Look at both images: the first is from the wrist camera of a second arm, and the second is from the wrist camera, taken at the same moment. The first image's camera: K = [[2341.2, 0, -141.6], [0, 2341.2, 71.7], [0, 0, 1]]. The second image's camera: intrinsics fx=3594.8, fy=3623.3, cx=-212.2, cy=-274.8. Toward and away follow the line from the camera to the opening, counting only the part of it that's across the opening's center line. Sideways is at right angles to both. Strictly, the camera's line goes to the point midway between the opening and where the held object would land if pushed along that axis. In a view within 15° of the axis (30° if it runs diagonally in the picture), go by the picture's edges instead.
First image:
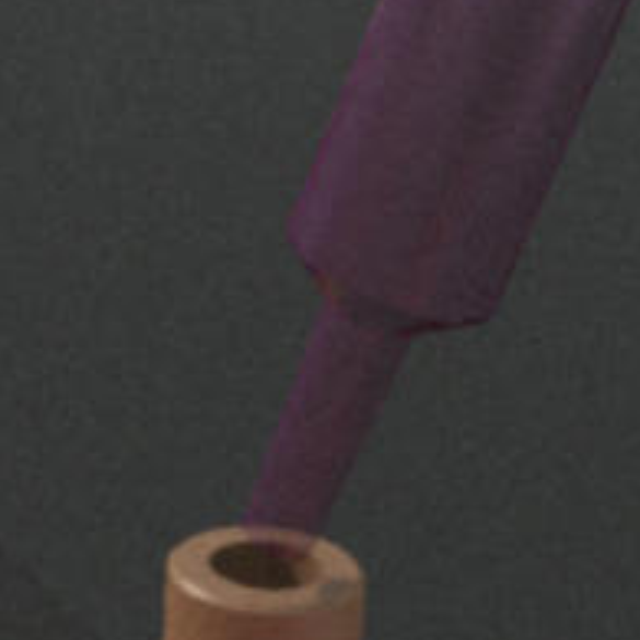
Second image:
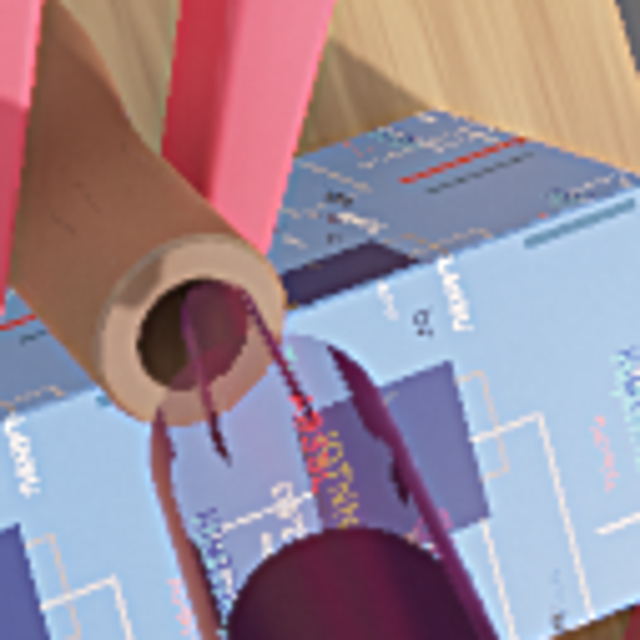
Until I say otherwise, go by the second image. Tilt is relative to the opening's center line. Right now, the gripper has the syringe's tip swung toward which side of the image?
Right
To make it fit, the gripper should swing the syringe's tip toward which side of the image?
Left
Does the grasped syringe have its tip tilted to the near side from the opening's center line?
no
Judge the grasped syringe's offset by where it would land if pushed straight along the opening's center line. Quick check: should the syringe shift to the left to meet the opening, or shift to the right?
It should shift to the left.
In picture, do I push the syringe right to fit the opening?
No
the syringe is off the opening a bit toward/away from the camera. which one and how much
toward, 1.8 mm
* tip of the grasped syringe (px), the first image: (275, 540)
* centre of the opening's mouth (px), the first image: (265, 565)
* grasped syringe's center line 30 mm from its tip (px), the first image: (451, 123)
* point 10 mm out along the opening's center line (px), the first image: (272, 423)
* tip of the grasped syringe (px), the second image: (218, 316)
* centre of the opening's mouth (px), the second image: (193, 334)
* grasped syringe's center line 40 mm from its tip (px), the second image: (336, 615)
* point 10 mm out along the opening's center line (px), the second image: (265, 409)
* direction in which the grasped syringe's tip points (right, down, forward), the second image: [-0.03, -0.21, 0.98]
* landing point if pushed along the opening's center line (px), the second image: (197, 294)
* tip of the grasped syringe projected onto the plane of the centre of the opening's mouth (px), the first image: (273, 582)
